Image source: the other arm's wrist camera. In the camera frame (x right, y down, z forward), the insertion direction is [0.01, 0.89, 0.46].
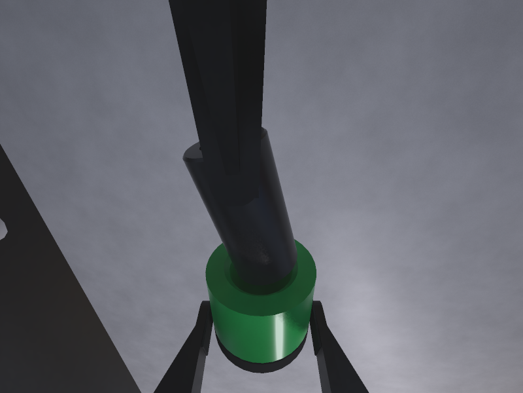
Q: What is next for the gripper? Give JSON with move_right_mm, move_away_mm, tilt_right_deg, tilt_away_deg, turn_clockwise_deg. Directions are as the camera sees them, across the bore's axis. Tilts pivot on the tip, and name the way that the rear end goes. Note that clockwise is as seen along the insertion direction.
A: {"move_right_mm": -1.9, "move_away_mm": 1.3, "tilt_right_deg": 15, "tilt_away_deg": 3, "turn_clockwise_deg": 0}
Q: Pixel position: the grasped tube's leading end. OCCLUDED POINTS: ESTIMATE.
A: (265, 257)
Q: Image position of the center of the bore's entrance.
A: (260, 263)
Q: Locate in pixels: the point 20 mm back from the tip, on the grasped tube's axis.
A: (251, 215)
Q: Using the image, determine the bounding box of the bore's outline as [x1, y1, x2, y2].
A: [229, 242, 292, 291]
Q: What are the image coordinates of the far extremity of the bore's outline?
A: (261, 242)
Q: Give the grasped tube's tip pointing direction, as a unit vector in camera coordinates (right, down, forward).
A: [0.26, 0.83, 0.49]
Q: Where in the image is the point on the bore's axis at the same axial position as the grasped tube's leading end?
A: (260, 254)
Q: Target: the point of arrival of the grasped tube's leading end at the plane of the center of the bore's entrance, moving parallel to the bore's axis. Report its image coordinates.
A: (265, 266)
